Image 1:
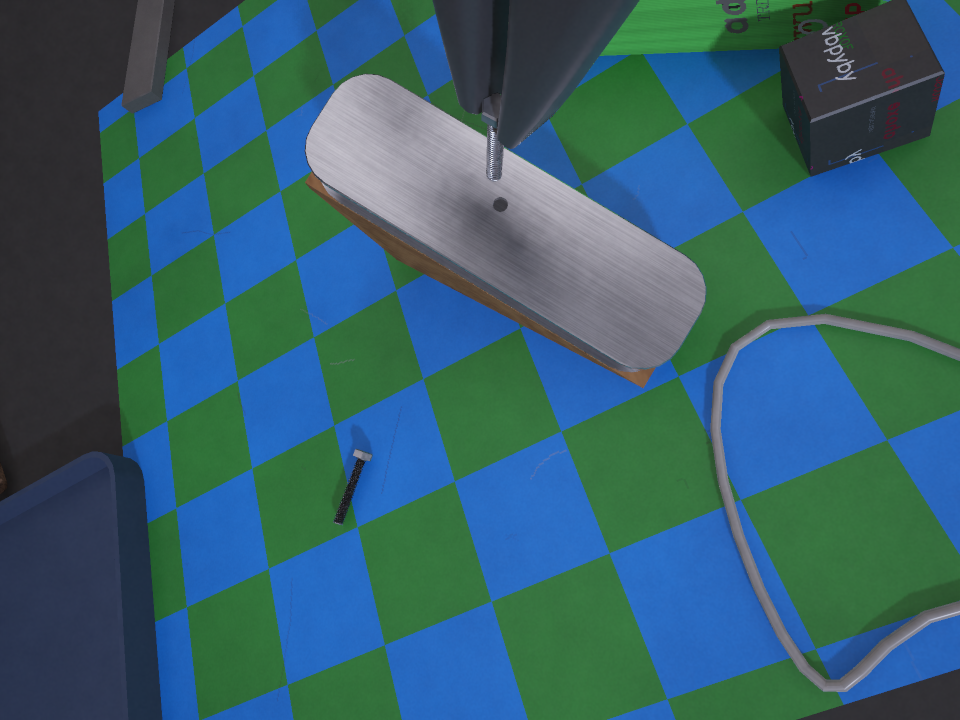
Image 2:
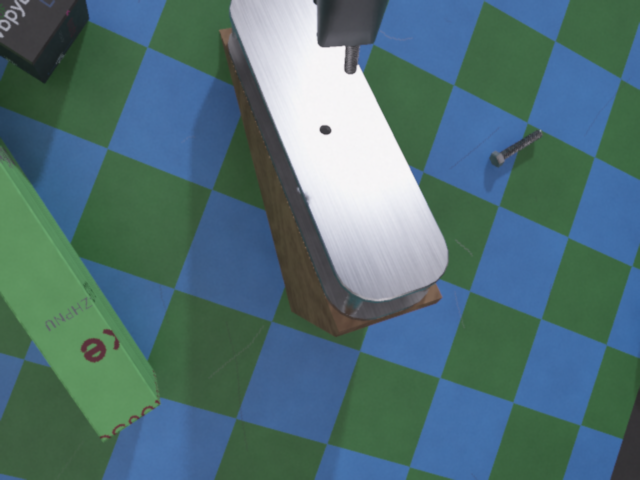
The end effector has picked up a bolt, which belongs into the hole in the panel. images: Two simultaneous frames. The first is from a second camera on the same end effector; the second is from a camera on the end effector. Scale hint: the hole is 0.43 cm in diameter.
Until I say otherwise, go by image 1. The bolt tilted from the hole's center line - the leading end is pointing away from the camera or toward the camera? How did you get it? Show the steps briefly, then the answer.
If it were straight, the bolt would be seen about 19° from end-on
It's seen about 31° from end-on
Its rear end leans 31 - 19 = 12° away from the camera, so its leading end points toward the camera
Answer: Toward
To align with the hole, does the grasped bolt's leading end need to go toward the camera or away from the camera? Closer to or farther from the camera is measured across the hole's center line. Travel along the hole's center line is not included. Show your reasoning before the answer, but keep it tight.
Image 1: leading end at [494, 174], hole at [500, 204]
Image 2: leading end at [350, 69], hole at [325, 129]
Let g be the gap along the axis, d the offset away from image 1's camera, and s the offset to the right in image 1
s ≈ -1.9 mm
In image 1 it looks 7.0 mm out along the axis: 0.28 g + 0.96 d + 0.02 s = 7.0
In image 2 it looks 17.8 mm out along the axis: 0.6 g - 0.72 d + 0.35 s = 17.8
Solving: g = 29.3 mm, d = -1.2 mm
Answer: Away
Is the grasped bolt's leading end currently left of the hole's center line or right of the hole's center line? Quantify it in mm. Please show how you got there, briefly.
Leading end at [494, 174], hole at [500, 204]
Gap along the axis ≈ 29.2 mm
Pushed straight in, it lands at [493, 208]
Its miss has a component of 6.5 px left
Scale that way ≈ 3.48 px/mm
Offset = 6.5 / 3.48 = 1.9 mm
Answer: Left, 1.9 mm
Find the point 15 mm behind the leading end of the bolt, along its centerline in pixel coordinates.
[495, 138]
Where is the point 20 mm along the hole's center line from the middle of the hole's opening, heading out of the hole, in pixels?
[501, 181]
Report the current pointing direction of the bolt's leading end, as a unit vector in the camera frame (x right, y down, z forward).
[0.00, 0.28, 0.96]
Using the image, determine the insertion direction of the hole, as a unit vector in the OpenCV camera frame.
[0.02, 0.06, 1.00]
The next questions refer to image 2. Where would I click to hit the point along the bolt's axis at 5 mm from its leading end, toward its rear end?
[351, 59]
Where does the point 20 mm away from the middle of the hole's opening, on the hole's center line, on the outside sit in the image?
[336, 89]
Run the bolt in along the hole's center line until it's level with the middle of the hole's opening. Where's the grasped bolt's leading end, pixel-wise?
[332, 130]
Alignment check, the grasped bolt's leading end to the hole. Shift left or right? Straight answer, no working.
Left
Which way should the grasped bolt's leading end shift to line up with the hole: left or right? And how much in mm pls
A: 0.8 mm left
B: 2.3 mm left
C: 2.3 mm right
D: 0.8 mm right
B
